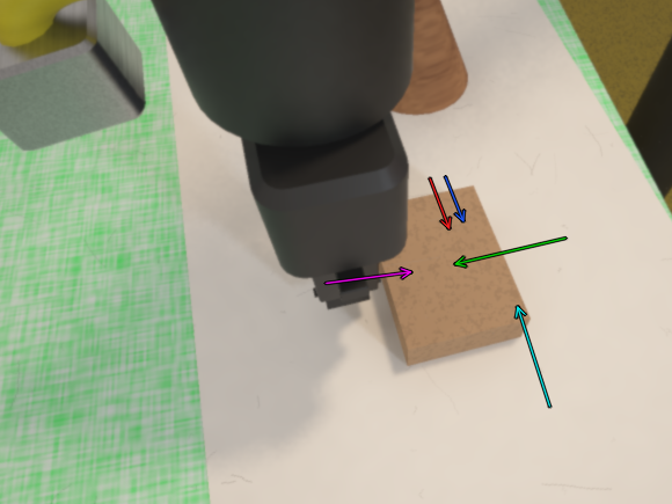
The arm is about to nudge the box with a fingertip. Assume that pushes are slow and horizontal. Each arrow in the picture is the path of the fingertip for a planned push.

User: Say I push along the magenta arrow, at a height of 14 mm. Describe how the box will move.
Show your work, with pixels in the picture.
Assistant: The push goes from (325, 283) to (410, 272).
In the picture, it goes mostly right.
The center of mass is at (441, 271).
The push's line passes through the center of mass.
Pushing right, through the center of mass, slides it with almost no turn.
Answer: It slides along with almost no turn.
